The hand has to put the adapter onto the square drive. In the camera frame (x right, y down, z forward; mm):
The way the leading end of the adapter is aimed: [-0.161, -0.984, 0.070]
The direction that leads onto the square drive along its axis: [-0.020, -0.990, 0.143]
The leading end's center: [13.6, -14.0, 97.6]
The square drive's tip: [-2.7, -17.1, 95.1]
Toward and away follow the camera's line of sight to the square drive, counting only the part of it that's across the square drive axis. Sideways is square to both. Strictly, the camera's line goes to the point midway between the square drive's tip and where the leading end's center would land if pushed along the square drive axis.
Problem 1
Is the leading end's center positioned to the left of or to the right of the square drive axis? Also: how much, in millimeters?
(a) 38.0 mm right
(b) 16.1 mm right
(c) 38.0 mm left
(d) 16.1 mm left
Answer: b
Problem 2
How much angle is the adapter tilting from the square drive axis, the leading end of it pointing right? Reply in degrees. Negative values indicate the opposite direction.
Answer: -7.9
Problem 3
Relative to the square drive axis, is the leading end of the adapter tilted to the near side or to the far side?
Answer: near side
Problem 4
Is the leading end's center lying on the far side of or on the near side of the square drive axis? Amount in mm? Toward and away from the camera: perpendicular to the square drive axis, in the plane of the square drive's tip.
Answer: 3.9 mm to the far side
